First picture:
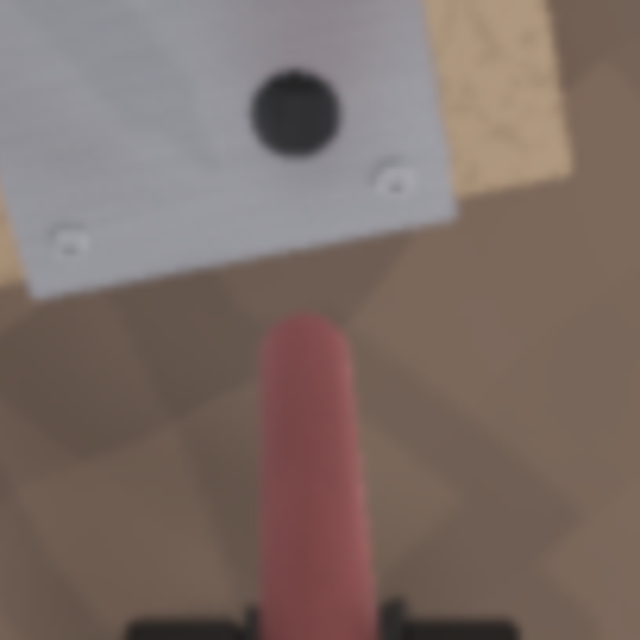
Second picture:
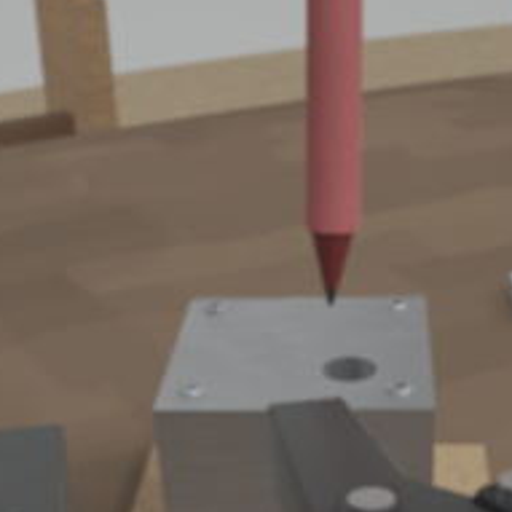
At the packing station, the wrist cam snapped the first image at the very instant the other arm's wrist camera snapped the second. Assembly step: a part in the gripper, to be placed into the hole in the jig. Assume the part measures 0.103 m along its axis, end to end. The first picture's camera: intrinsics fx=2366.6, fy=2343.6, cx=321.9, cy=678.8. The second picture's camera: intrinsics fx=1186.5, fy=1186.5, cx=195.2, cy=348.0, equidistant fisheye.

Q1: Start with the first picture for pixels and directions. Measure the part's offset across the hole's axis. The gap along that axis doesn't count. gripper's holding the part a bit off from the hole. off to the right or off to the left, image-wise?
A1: to the right
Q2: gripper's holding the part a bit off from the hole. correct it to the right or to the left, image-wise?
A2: to the left
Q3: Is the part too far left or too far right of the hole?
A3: right
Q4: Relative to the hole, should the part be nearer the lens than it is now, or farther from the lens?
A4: Nearer
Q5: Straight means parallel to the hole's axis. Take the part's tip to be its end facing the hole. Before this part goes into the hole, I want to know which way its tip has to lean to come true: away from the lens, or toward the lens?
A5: Toward the lens
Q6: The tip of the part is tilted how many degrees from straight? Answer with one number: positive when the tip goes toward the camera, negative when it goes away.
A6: -7.3°
